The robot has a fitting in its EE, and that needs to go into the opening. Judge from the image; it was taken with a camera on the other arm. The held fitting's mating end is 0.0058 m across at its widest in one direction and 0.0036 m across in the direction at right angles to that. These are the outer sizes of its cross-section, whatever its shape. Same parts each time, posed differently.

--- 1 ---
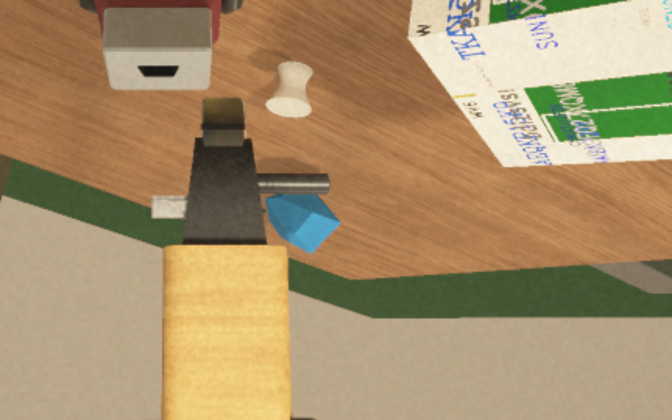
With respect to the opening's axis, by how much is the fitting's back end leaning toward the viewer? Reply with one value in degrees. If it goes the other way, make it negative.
-5
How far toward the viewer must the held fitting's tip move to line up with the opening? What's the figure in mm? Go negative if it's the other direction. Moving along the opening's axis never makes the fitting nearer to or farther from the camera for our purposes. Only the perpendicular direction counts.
-5.9
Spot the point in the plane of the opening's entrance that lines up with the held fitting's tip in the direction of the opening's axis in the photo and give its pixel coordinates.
(221, 51)

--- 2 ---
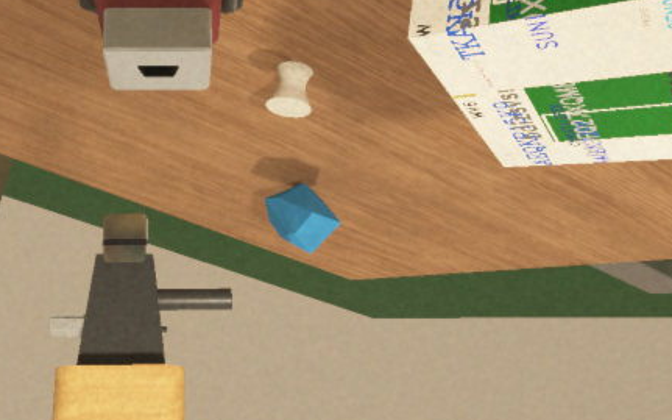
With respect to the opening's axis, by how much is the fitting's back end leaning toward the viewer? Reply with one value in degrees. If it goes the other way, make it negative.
5
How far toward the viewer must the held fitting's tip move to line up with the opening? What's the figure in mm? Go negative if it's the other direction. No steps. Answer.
-0.8
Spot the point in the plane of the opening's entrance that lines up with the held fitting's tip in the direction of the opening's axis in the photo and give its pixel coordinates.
(130, 68)

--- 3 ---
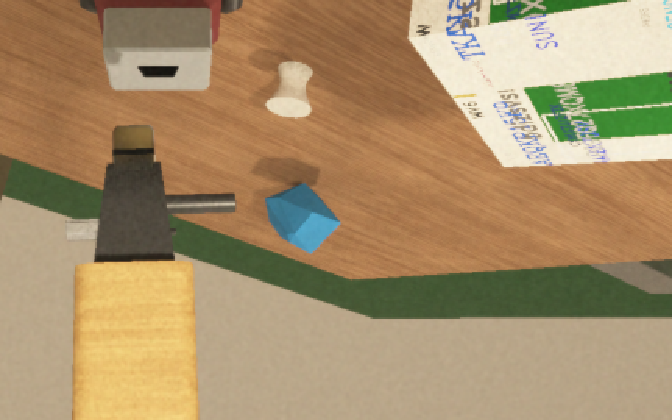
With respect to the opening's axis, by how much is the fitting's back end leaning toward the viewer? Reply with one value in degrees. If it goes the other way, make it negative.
0
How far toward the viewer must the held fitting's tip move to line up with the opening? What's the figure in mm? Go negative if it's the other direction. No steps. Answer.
0.2
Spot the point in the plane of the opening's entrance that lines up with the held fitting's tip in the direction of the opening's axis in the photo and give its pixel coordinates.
(135, 71)
